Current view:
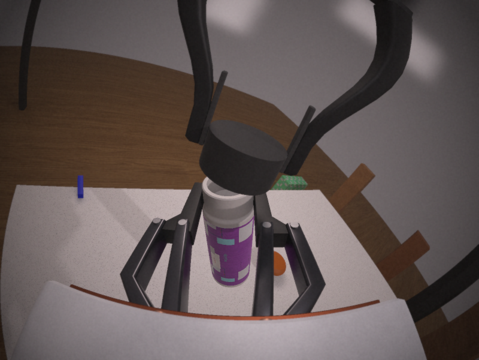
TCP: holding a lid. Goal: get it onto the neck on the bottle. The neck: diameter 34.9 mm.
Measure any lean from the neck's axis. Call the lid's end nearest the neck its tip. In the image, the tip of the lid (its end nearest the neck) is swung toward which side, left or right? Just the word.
left
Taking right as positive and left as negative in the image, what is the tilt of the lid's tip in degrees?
-19°
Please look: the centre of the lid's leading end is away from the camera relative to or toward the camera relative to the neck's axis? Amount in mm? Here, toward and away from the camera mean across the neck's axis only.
toward, 21 mm
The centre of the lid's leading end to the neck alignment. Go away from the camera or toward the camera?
away
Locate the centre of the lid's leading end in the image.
[236, 170]
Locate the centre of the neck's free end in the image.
[228, 182]
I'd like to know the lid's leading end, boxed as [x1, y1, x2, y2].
[198, 150, 271, 195]
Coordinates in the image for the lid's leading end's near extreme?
[237, 193]
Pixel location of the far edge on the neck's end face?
[228, 169]
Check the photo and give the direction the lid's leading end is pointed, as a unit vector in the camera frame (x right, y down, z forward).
[-0.34, 0.79, 0.51]
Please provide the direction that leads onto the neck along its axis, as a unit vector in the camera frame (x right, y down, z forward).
[-0.01, 0.83, 0.56]
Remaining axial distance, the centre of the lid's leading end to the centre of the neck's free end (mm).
22 mm
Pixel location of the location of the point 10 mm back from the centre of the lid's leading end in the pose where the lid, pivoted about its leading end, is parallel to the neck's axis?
[236, 152]
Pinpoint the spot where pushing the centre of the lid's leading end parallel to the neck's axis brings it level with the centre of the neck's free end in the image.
[236, 203]
